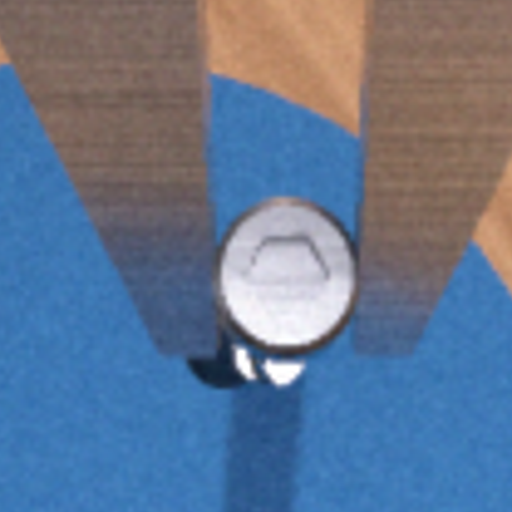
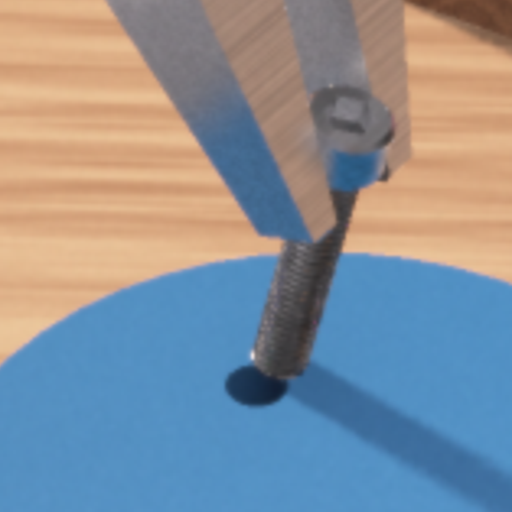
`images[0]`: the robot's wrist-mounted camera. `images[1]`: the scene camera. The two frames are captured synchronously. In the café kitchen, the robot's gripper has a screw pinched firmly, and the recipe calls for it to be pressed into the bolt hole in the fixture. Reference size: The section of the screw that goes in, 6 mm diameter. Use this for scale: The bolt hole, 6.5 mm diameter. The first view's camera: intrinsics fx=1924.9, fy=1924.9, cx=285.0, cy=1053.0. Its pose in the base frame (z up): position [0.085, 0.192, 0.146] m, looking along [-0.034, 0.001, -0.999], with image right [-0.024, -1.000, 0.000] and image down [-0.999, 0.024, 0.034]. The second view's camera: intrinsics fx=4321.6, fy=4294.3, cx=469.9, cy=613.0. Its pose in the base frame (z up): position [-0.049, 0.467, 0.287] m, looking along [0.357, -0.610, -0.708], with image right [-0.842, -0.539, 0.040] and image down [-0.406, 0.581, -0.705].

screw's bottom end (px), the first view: (271,345)
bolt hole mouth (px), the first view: (223,348)
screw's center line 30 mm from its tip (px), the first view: (284,289)
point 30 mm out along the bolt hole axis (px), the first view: (208,193)
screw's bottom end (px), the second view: (279,360)
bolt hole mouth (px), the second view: (256,385)
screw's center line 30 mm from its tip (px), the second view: (338,155)
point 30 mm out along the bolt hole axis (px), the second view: (258,157)
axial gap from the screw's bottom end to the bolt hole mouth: 1 mm
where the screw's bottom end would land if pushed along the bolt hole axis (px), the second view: (279,365)
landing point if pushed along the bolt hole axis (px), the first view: (271,348)
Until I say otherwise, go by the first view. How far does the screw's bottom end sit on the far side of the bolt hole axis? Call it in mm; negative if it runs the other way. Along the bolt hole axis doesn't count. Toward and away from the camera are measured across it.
0
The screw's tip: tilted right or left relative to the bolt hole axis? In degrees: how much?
left, 1°
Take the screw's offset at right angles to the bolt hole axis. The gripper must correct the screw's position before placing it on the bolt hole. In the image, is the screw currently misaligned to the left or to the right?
To the right
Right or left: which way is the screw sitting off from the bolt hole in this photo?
right
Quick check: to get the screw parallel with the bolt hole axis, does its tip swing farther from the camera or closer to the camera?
closer
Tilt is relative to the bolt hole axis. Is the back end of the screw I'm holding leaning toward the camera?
Yes.
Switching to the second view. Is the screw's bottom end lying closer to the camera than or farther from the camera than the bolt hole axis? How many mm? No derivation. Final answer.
farther, 3 mm
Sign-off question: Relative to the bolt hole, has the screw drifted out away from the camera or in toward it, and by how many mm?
Out away from the camera, 3 mm
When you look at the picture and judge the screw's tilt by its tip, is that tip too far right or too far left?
The tip is too far left.
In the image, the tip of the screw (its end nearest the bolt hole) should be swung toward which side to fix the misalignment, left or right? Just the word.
right
